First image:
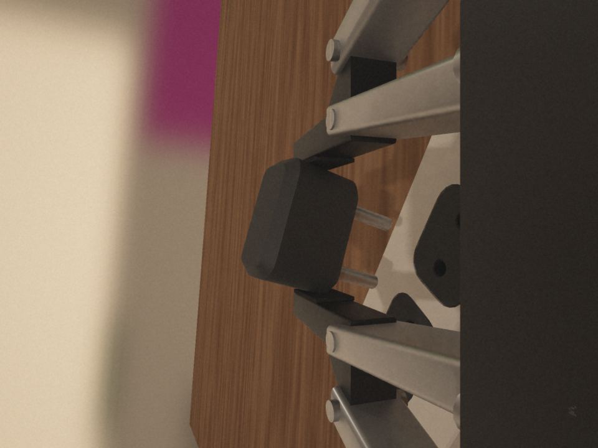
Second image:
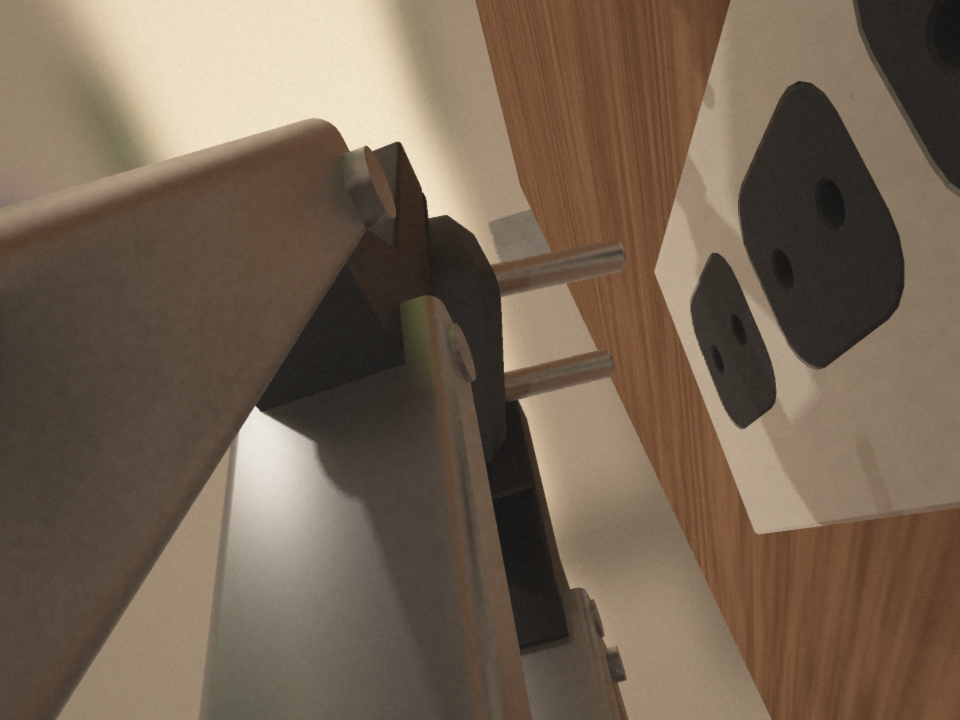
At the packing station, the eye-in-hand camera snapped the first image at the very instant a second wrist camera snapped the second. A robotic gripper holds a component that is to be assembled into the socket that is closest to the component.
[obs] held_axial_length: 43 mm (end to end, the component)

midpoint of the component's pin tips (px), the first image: (381, 253)
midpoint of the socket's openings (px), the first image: (450, 245)
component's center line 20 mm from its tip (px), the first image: (330, 236)
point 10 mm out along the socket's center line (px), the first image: (426, 243)
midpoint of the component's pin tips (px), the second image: (614, 312)
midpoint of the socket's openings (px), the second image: (803, 240)
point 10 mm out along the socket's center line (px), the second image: (729, 262)
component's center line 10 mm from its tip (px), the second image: (547, 327)
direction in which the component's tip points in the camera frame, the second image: [0.96, -0.22, 0.17]
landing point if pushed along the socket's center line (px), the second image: (793, 258)
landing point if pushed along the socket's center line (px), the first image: (445, 257)

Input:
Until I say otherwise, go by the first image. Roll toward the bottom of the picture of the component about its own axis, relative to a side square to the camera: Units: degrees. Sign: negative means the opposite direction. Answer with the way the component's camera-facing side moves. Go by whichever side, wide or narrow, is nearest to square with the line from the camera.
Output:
-7

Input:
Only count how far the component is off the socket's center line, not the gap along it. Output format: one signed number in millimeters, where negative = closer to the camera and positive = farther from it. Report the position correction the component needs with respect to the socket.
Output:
-2

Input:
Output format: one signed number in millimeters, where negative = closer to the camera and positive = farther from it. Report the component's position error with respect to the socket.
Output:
2

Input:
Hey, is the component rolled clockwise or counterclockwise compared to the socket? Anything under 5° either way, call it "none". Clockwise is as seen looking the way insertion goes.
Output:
counterclockwise

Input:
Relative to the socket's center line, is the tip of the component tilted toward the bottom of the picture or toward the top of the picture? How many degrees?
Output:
11° down

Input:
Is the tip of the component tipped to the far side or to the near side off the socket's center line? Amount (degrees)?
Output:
7° to the far side

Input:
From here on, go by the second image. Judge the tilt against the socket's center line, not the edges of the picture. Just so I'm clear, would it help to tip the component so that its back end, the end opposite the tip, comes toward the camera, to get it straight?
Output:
No

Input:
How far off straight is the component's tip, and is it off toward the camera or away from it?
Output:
12°, away from the camera
